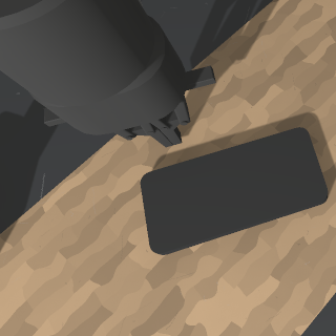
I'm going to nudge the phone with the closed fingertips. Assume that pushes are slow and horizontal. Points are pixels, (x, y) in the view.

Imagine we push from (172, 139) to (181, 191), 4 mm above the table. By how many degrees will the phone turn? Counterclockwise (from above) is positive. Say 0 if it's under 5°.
17
